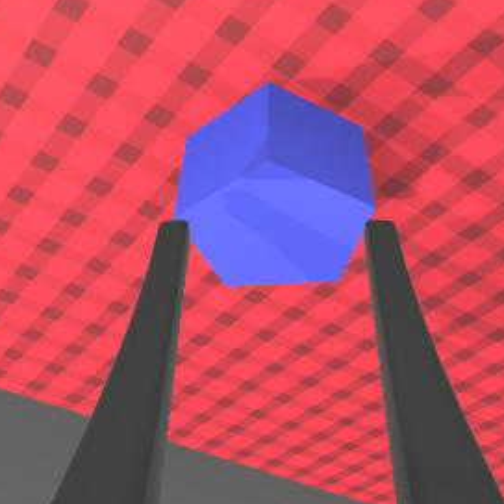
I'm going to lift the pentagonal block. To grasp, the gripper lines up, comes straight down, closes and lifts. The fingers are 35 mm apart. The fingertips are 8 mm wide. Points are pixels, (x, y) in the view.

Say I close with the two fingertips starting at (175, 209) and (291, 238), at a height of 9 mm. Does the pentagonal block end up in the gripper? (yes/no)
no
